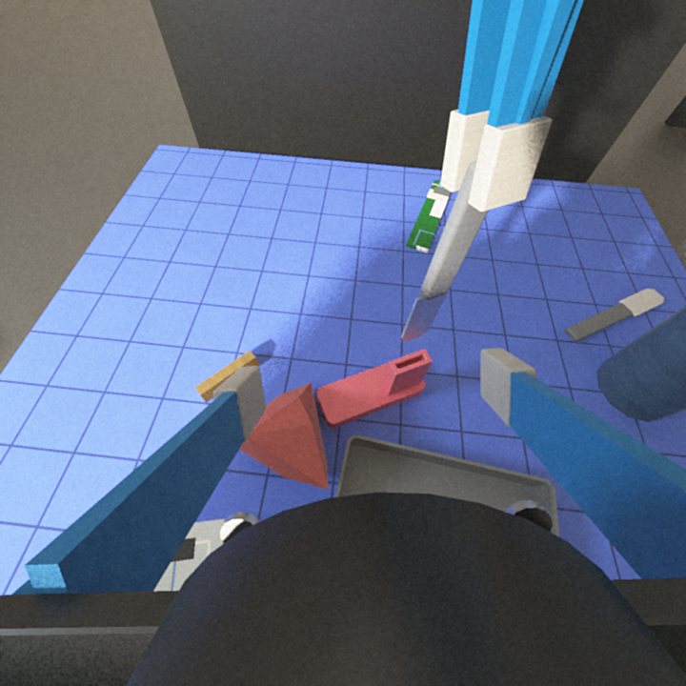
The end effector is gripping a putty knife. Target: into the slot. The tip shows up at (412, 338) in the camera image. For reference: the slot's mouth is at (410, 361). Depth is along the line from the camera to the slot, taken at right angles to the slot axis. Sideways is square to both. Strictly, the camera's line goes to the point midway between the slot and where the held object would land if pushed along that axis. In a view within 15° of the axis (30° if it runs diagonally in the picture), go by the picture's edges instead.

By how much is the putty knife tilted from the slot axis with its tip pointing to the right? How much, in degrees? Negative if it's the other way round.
-1

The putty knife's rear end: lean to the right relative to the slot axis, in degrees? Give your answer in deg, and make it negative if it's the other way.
+1

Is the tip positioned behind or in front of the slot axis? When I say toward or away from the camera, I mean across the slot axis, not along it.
Behind

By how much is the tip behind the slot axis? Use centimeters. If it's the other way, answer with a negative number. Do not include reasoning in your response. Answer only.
+0.6

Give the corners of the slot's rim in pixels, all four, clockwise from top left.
(395, 364), (423, 354), (425, 358), (398, 368)

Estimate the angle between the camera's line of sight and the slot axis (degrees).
30

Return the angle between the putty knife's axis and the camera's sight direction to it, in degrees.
33

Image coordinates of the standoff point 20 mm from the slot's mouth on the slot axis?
(416, 349)

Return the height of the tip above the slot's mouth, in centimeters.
2.3

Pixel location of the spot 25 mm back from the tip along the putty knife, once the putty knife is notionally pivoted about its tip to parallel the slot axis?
(420, 320)

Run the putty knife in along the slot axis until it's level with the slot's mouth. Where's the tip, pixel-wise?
(406, 353)
